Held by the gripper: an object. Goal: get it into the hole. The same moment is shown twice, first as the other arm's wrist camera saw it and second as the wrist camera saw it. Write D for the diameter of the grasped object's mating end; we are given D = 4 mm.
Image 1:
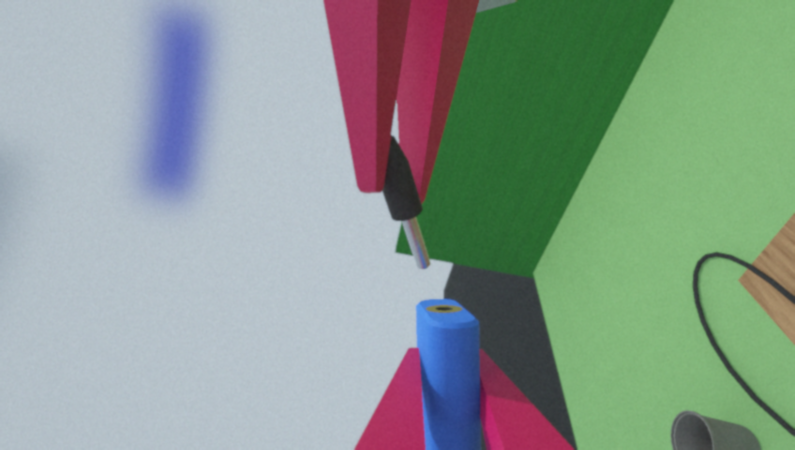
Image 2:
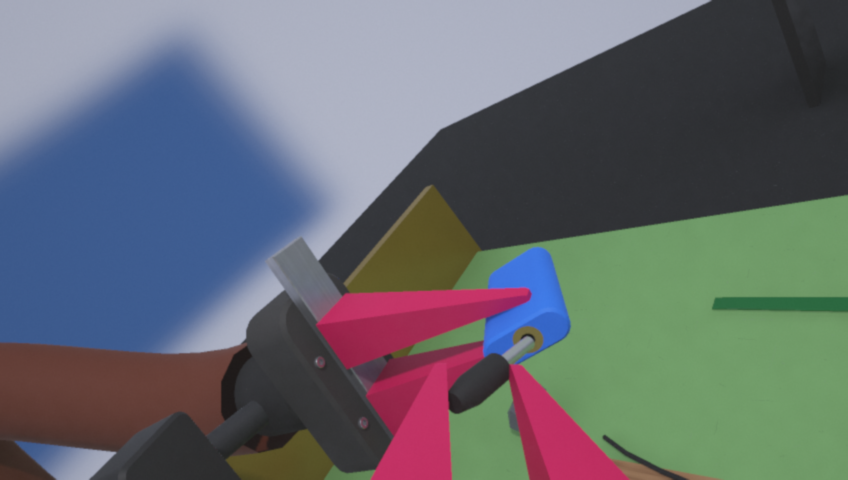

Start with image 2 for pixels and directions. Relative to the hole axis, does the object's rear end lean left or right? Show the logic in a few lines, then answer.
Tip at (529, 341)
30 mm back along its center line: (472, 387)
If it were straight, that would be at (536, 403)
The difference has a component of 62.4 px left
At about 3.99 px/mm, that's 62.4 / 3.99 = 15.6 mm
Its rear end leans asin(15.6 / 30) = 31° that way, so its tip points right
=> Left
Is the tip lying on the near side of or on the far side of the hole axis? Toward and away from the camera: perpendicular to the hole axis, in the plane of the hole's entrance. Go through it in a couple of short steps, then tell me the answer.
Image 2: tip at (529, 341), hole at (527, 339)
Image 1: tip at (424, 266), hole at (444, 308)
Let g be the gap along the axis, d the offset away from image 2's camera, and s the offset to the right in image 2
s ≈ 0.5 mm
In image 2 it looks 0.7 mm out along the axis: 0.49 g + 0.87 d = 0.7
In image 1 it looks 11.8 mm out along the axis: 0.98 g - 0.06 d + 0.21 s = 11.8
Solving: g = 11.6 mm, d = -5.7 mm
=> Near side
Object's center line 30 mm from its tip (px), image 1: (393, 171)
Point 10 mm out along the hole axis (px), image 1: (443, 272)
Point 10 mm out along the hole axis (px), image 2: (529, 355)
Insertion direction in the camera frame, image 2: [0.16, -0.30, 0.94]
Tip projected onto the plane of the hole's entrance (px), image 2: (527, 324)
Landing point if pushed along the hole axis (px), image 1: (425, 307)
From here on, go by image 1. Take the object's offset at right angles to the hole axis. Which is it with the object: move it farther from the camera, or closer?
Move it closer to the camera, 2.3 mm.
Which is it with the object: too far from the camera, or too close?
Too far from the camera, 2.3 mm.
